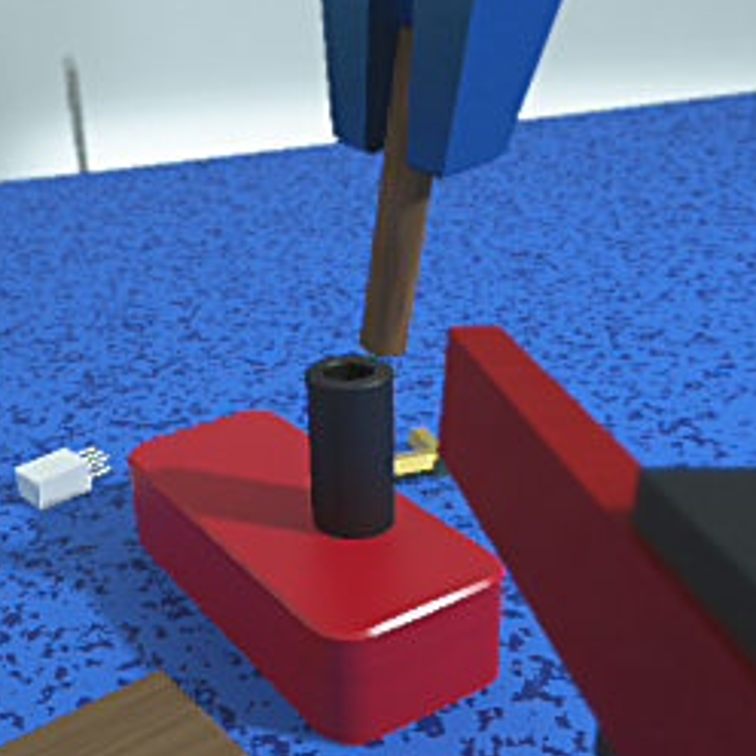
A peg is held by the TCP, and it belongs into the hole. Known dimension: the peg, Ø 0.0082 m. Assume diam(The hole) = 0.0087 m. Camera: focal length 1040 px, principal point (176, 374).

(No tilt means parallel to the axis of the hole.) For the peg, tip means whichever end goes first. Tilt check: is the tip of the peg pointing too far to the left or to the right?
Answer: left

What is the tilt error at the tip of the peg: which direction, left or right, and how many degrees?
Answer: Left, 8°

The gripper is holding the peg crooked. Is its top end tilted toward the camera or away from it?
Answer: toward

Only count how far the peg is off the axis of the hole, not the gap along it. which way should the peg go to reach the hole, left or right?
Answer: left

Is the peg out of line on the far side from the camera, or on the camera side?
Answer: On the camera side, 5.3 mm.

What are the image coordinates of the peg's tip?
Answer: (382, 347)

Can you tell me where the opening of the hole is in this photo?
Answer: (348, 369)

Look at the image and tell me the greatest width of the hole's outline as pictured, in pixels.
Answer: 48 px

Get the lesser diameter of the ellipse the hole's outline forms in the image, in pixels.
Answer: 19 px

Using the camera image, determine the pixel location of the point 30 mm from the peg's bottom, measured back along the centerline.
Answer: (405, 185)

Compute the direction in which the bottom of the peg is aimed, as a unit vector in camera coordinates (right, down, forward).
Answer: [-0.02, 0.85, 0.52]

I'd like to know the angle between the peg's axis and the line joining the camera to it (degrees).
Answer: 61°

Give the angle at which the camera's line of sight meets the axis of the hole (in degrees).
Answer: 67°

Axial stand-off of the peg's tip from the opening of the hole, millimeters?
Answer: 6.3 mm

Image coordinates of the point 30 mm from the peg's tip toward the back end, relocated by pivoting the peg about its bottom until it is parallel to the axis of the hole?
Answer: (378, 178)

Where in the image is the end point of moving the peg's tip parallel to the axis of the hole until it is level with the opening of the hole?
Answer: (382, 380)
